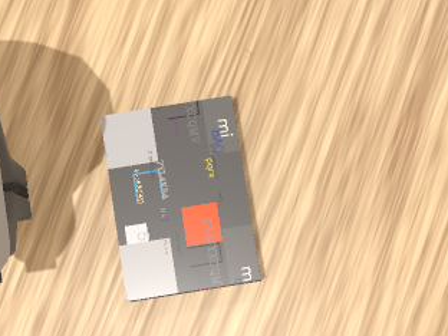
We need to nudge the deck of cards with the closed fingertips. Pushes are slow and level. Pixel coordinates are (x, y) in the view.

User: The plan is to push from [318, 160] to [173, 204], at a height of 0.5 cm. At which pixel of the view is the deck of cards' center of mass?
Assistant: [181, 199]

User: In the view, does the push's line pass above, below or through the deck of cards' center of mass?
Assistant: Through it

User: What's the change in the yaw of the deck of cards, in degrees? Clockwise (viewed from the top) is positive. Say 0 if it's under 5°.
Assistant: 0
